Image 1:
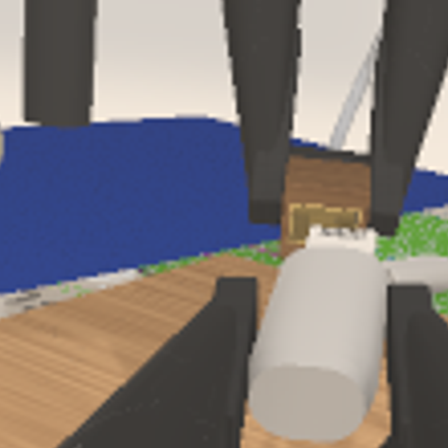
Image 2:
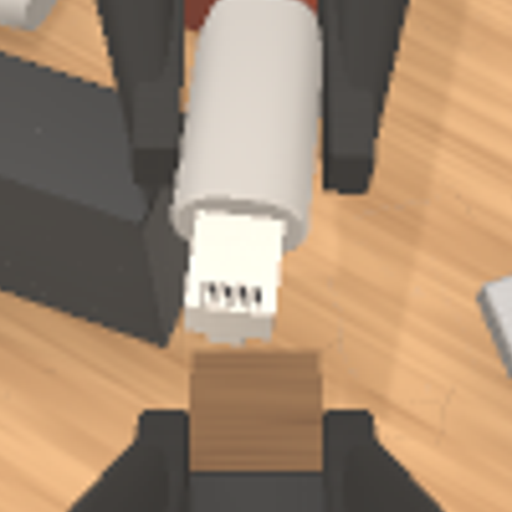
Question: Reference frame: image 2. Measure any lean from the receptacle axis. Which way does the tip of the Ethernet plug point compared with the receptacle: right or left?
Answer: Left
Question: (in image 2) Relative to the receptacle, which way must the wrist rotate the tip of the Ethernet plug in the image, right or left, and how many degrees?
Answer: Right, 5 degrees
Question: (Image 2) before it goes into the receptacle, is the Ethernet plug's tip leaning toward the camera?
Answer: yes
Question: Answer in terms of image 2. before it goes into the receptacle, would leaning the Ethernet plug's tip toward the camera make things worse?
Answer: yes
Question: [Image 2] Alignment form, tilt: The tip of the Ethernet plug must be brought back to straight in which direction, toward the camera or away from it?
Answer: The tip must be brought back 3° away from the camera.
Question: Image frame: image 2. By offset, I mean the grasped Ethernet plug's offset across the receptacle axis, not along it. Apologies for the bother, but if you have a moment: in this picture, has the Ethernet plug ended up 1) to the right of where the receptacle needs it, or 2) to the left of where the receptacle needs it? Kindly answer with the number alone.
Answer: 2
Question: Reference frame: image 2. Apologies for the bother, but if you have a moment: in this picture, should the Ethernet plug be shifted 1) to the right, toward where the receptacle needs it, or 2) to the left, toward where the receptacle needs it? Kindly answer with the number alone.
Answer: 1
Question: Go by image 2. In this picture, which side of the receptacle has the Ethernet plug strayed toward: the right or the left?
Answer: It has strayed toward the left.
